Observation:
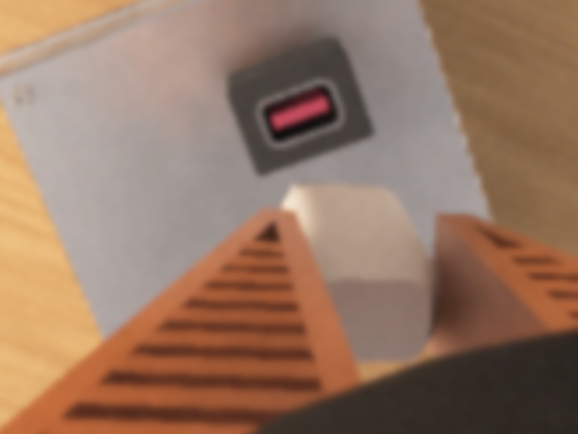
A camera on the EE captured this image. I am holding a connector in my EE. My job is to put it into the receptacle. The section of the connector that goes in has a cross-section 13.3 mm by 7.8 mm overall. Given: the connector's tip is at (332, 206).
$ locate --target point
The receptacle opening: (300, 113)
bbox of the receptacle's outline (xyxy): [257, 80, 342, 146]
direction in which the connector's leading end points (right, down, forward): [0.07, -0.28, 0.96]

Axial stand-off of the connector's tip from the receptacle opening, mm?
Can't tell exactly when looking along the axis: probably 23 to 47 mm. A side view would help.
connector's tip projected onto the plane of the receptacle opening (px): (308, 141)

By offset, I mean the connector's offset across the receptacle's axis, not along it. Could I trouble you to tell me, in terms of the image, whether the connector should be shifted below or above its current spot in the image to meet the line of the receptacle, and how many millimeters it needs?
Above, 5.3 mm

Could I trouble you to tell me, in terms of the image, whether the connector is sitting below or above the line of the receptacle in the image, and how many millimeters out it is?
Below, 5.3 mm

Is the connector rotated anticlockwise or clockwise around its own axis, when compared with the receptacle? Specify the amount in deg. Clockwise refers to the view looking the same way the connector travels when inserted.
22° clockwise

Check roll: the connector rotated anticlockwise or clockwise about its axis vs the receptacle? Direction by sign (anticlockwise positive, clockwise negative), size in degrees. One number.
-22
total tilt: 0°
